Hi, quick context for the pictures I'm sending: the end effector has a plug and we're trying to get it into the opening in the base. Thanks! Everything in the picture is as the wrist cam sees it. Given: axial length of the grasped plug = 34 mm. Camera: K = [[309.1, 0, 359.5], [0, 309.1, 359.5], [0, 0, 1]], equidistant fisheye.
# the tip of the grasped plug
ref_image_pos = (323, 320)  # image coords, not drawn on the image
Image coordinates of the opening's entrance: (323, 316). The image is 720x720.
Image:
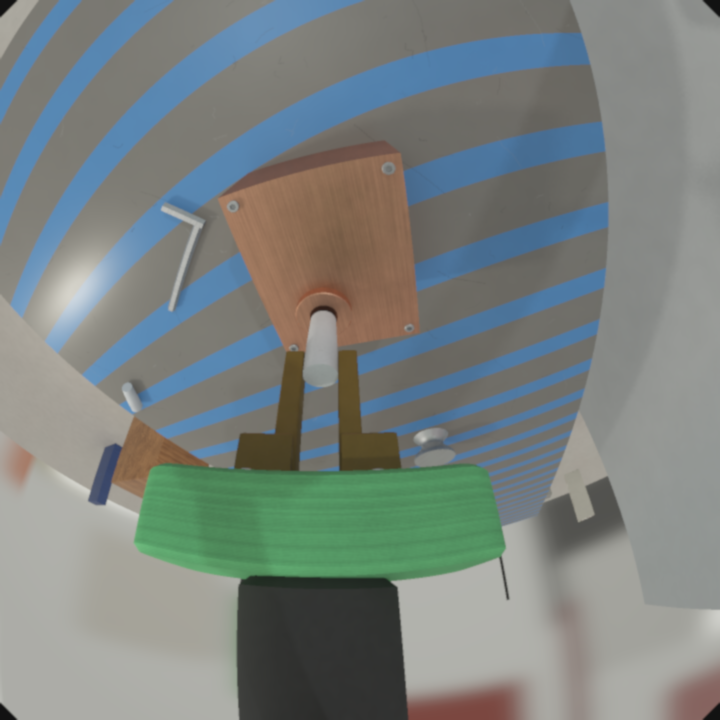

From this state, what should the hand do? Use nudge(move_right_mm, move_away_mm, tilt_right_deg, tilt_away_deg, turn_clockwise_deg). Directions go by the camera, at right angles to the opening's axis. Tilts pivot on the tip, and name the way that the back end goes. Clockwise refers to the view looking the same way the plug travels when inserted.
nudge(0.1, -0.1, 0, 0, 0)
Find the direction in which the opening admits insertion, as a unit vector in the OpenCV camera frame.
[-0.05, -0.72, 0.69]
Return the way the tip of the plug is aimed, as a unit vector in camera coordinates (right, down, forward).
[-0.05, -0.72, 0.69]
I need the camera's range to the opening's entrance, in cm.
14.9 cm
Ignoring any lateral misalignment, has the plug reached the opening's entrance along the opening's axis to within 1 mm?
No
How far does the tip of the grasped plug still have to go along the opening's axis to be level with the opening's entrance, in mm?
3 mm
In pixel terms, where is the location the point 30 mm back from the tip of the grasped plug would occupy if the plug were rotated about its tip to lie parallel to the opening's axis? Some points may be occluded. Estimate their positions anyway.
(320, 368)
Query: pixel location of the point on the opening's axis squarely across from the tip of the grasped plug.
(323, 320)
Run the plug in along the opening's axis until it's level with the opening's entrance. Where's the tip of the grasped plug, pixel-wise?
(323, 316)
